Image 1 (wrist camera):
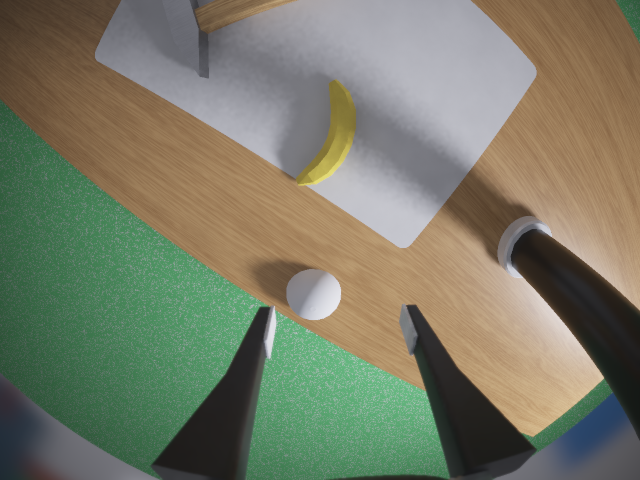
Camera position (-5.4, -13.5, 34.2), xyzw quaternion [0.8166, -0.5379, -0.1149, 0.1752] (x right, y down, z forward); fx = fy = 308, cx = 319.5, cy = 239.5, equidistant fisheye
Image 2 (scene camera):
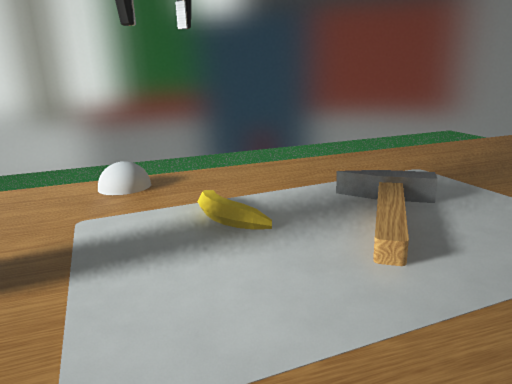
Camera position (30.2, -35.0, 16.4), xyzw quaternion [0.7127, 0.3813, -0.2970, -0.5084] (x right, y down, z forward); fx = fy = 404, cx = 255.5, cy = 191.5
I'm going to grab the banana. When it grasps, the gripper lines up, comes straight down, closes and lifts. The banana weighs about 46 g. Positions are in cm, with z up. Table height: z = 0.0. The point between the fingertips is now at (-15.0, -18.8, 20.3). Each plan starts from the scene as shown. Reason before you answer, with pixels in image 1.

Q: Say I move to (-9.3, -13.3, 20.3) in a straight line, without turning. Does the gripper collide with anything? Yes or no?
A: Path of the gripper's tip: (338, 314) to (282, 186)
Height above the table: 20.3 cm to 20.3 cm
Nothing is in the way.
Answer: No

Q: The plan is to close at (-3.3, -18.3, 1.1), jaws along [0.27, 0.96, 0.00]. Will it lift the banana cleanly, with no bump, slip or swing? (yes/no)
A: Open fingertips: (342, 89) and (394, 132)
Their height above the table: 1.1 cm
Way in: a finger hits the banana at (338, 92).
Answer: no

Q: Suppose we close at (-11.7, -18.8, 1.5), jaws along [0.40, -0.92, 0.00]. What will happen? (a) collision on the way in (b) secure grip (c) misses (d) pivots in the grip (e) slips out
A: Open fingertips: (307, 182) and (373, 182)
Their height above the table: 1.5 cm
Way in: a finger hits the banana at (307, 177).
Answer: a

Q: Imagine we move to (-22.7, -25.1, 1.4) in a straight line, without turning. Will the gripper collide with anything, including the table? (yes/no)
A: Path of the gripper's tip: (338, 314) to (350, 281)
Height above the table: 20.3 cm to 1.4 cm
After 20.2 cm, a finger hits the dome at (316, 286).
Answer: yes

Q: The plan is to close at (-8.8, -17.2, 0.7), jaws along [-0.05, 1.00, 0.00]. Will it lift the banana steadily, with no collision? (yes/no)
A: Open fingertips: (307, 140) and (368, 163)
Their height above the table: 0.7 cm
Way in: clear.
The fingers overlap it by 1.7 cm from their tips.
Width at the pads: 2.7 cm
Once gripped, the pads press on it about 5° from head-on.
Weight: about 46 g
Center of mass: (333, 139), 1.5 cm horizontally from the middle of where it's gripped
The pads can hold that.
Answer: yes

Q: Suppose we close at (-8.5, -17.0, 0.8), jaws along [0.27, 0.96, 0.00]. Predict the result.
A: Open fingertips: (311, 128) and (362, 169)
Their height above the table: 0.8 cm
Way in: clear.
The fingers overlap it by 1.6 cm from their tips.
Width at the pads: 3.0 cm
Once gripped, the pads press on it head-on.
Weight: about 46 g
Center of mass: (333, 139), 0.7 cm horizontally from the middle of where it's gripped
The pads can hold that.
Answer: It's held firmly, and lifts cleanly.
